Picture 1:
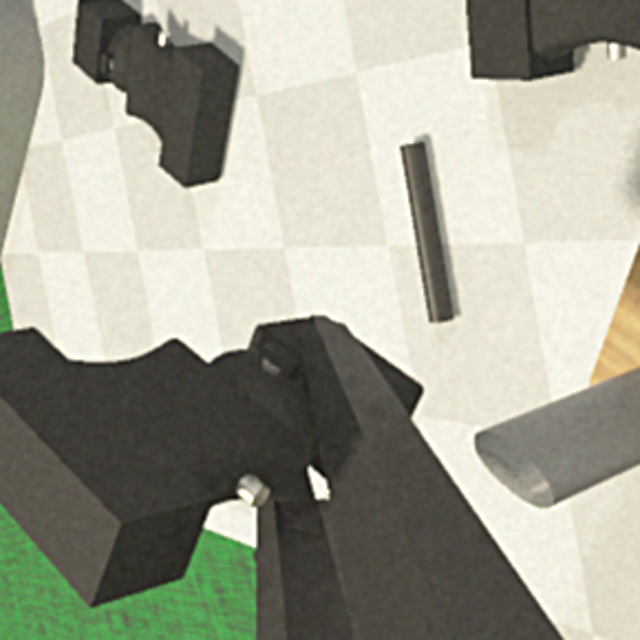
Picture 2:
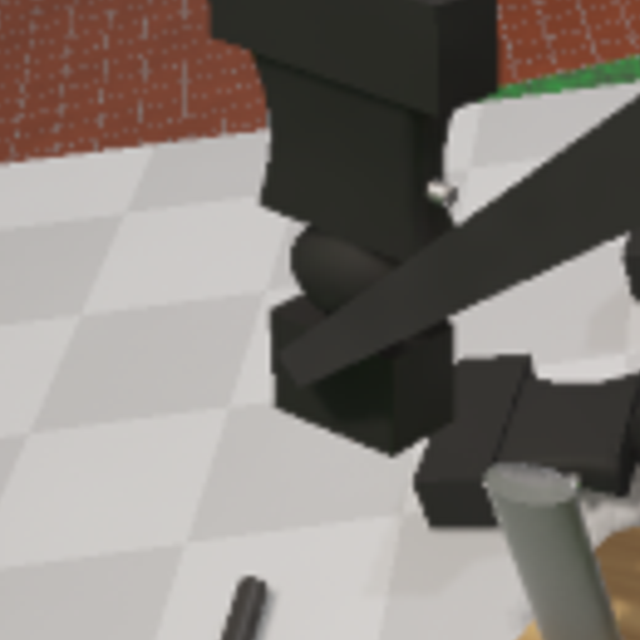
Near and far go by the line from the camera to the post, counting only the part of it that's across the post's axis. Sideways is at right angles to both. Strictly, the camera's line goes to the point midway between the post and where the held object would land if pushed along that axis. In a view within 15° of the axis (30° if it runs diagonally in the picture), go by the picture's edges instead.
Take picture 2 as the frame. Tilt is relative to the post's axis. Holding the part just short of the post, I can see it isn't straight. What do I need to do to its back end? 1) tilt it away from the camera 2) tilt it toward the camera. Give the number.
2
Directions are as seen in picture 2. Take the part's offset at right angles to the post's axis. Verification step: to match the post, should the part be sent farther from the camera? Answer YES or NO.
NO
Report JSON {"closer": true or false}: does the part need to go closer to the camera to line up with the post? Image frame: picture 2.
{"closer": true}
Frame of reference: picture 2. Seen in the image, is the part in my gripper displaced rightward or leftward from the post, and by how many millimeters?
Leftward, 16.3 mm
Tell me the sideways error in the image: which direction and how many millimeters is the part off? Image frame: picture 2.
Left, 16.3 mm
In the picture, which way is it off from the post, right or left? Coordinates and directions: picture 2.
left
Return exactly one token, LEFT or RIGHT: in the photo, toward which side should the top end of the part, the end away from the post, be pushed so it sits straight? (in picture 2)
LEFT
